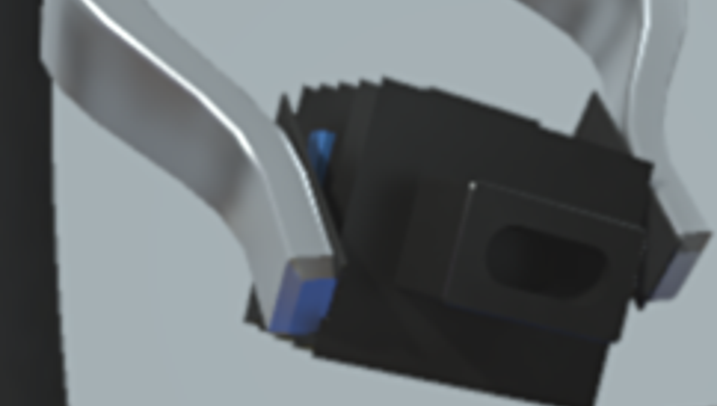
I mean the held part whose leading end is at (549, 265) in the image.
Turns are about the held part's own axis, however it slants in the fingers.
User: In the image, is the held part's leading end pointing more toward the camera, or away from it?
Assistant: Toward
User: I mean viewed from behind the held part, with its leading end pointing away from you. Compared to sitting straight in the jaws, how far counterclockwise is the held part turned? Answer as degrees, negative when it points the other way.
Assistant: 17
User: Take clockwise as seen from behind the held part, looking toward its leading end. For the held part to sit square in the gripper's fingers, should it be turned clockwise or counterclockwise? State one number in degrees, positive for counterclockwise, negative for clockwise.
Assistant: -17
